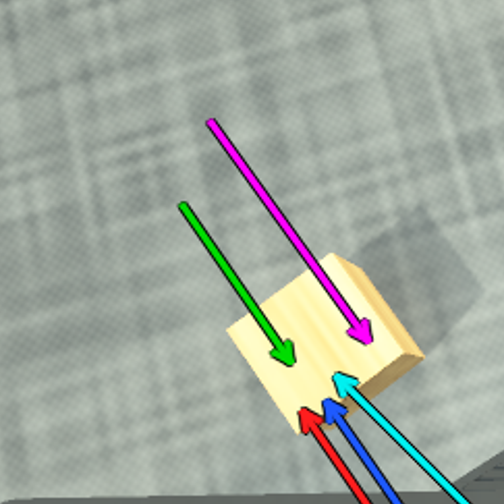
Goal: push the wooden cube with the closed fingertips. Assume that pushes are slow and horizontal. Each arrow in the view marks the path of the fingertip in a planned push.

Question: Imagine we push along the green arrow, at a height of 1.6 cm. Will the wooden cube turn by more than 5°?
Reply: Yes

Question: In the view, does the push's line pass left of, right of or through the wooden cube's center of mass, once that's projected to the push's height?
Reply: Left of it

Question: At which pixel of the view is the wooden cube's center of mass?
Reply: (332, 344)

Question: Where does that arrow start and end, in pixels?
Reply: From (182, 205) to (290, 361)
